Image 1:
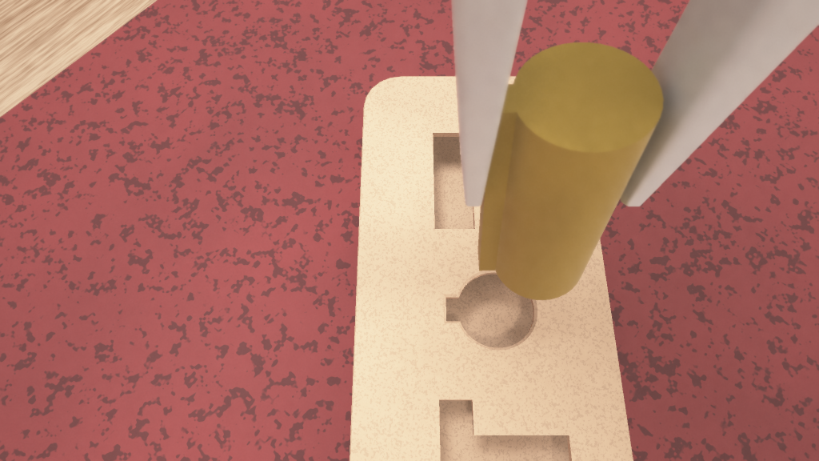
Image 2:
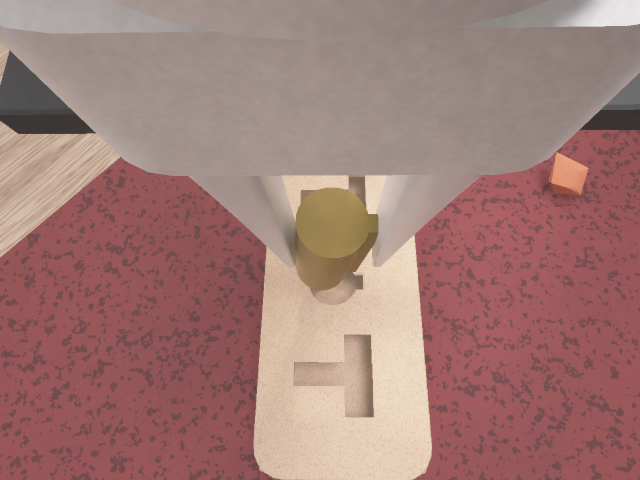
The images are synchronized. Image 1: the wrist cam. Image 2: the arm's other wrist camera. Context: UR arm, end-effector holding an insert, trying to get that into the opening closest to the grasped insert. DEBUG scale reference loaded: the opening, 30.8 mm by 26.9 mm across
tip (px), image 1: (537, 258)
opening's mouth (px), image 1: (496, 308)
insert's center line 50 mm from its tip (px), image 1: (570, 146)
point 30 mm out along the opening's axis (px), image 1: (511, 283)
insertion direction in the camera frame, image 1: [0.00, 0.38, 0.92]
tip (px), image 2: (321, 264)
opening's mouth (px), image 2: (333, 281)
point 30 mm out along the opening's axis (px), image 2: (332, 264)
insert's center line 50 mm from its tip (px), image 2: (329, 234)
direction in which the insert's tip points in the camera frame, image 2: [-0.06, 0.28, 0.96]
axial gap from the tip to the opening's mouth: 41 mm
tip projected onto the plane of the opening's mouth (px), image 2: (323, 288)
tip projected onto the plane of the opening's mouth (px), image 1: (511, 297)

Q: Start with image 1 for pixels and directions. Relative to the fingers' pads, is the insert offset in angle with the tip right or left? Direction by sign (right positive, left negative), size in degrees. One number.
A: +5

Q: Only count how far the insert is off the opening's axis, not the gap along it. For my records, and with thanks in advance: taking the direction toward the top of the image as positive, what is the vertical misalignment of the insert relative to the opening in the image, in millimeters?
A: +4 mm

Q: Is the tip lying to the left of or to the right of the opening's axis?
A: right

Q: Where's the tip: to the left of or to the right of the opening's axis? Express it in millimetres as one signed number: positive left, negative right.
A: -5

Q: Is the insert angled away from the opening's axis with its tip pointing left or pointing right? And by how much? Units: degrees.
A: right, 5°

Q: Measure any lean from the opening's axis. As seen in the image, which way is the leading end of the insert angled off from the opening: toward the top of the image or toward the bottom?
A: bottom

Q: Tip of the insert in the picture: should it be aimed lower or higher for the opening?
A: higher

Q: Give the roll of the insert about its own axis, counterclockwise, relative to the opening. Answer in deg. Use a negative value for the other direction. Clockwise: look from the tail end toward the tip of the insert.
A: 0

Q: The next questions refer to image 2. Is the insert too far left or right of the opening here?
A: left

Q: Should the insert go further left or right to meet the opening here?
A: right

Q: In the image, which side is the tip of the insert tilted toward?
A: Left

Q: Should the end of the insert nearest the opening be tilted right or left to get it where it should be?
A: right
